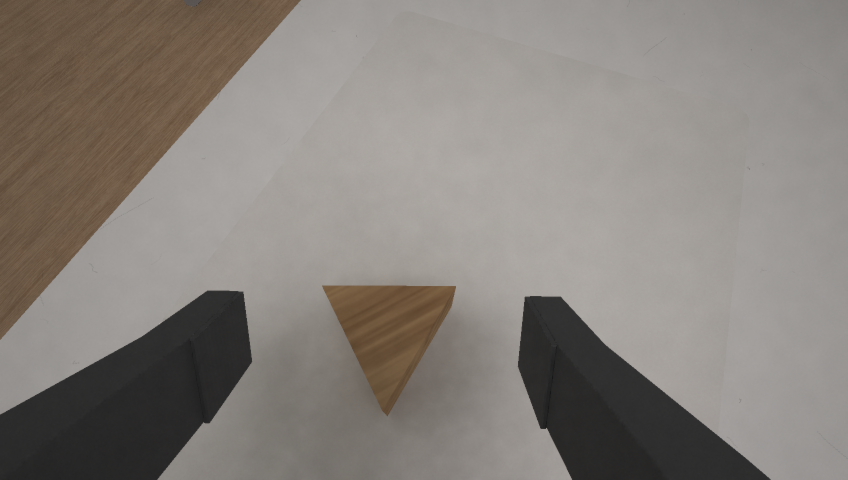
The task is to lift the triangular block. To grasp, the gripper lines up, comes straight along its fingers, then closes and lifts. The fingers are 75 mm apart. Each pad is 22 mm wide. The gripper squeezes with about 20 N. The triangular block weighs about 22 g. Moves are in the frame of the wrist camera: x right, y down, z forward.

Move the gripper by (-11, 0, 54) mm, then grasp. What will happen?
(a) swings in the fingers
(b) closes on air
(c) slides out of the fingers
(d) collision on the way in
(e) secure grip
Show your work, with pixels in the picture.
Open fingertips: (279, 299) and (463, 303)
Their height above the table: 27 mm
Way in: clear.
The fingers overlap it by 12 mm from their tips.
They meet a corner or a slope.
That's too steep for friction to hold.
Answer: c

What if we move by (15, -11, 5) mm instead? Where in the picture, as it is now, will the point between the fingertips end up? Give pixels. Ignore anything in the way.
(439, 288)

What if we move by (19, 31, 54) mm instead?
(444, 376)
